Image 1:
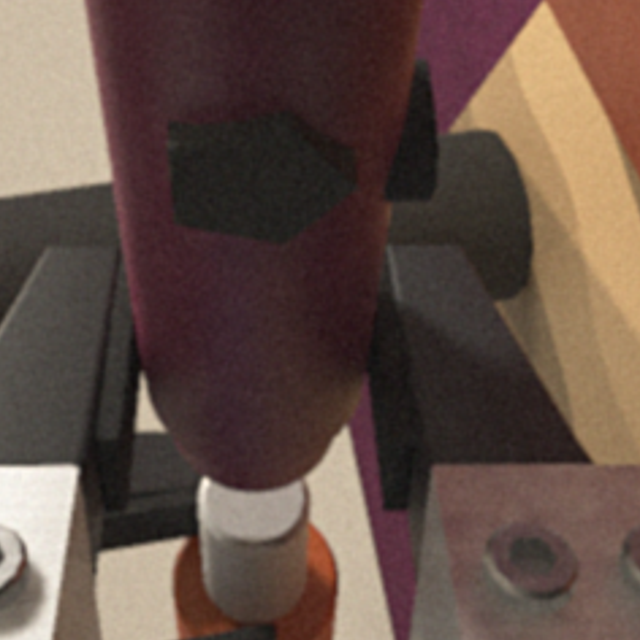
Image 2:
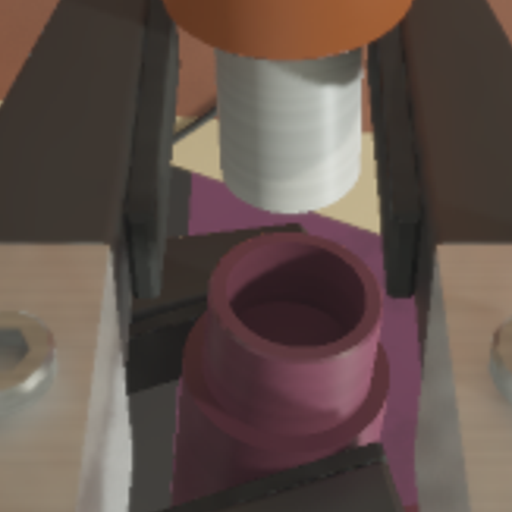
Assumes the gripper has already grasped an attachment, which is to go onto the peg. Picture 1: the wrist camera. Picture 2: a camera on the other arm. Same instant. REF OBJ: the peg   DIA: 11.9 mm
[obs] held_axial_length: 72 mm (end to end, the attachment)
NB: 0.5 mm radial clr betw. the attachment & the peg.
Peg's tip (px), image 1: [254, 495]
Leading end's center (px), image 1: [254, 414]
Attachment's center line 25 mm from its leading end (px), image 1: [253, 270]
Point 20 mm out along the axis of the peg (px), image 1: [253, 387]
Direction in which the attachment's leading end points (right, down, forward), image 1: [0.01, 0.63, 0.78]
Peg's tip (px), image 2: [290, 170]
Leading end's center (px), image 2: [296, 292]
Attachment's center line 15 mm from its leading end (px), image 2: [281, 404]
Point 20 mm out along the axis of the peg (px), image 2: [292, 332]
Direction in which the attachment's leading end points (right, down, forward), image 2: [0.09, -0.86, -0.50]
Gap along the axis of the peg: 14.8 mm
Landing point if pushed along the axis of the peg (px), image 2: [295, 169]
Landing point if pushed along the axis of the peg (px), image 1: [254, 491]

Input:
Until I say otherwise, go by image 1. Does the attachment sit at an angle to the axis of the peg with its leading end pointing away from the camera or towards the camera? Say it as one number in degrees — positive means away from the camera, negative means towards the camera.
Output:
6

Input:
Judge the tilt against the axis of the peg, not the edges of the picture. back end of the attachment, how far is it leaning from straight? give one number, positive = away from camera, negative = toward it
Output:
-6°

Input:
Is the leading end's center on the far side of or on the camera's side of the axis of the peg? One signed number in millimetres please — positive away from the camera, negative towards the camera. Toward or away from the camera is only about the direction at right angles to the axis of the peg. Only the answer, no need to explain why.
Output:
0.4
